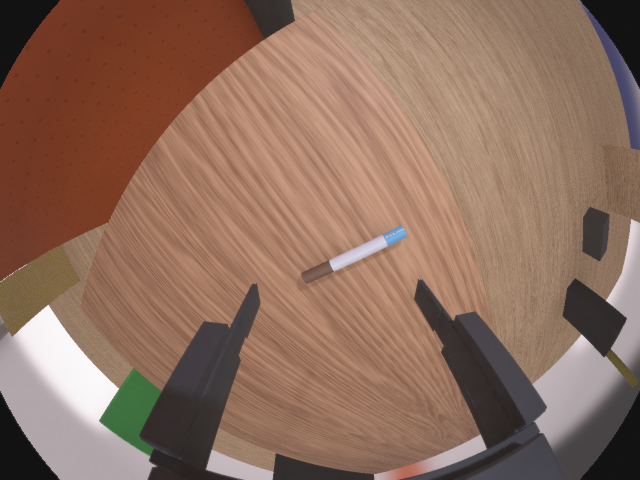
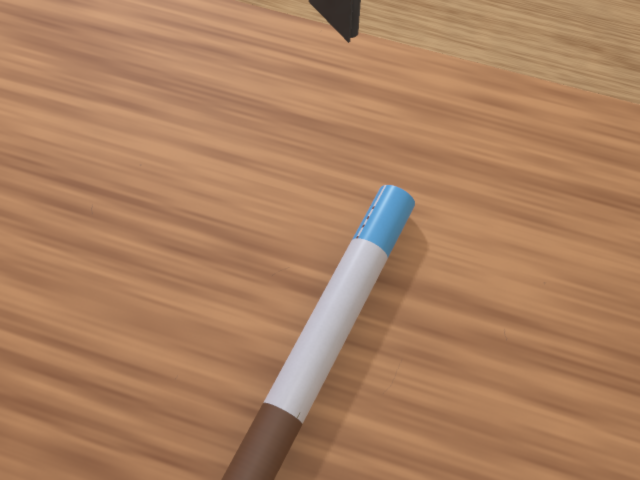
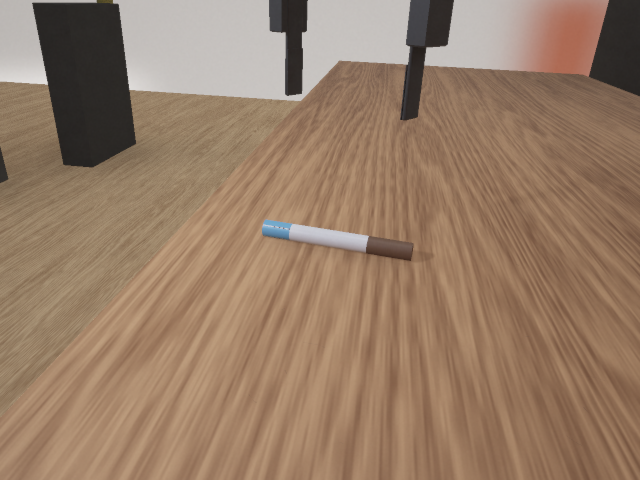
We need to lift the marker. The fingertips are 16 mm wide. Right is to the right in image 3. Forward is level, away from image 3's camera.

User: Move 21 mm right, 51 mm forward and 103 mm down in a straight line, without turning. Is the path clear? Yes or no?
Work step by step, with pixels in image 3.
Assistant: Path of the gripper's tip: (346, 105) to (359, 210)
Height above the table: 137 mm to 34 mm
Nothing is in the way.
Answer: Yes
